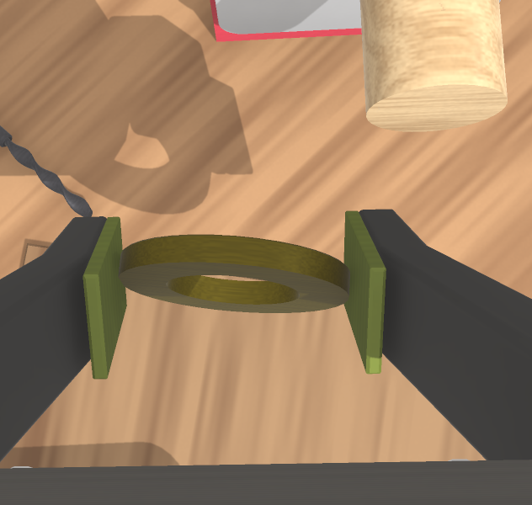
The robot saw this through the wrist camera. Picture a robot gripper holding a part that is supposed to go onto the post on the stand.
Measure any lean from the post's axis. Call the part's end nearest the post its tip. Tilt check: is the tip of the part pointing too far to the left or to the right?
right
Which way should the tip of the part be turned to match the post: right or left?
Left
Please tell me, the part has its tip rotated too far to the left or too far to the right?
Too far to the right.
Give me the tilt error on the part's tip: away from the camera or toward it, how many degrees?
Away from the camera, 5°
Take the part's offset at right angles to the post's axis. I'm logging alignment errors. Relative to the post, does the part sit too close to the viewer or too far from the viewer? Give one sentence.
It sits too far from the viewer.
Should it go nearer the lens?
Yes
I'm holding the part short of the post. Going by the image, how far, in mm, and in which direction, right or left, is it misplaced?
35.5 mm, left
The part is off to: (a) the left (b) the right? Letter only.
a
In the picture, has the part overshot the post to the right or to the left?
It has overshot to the left.
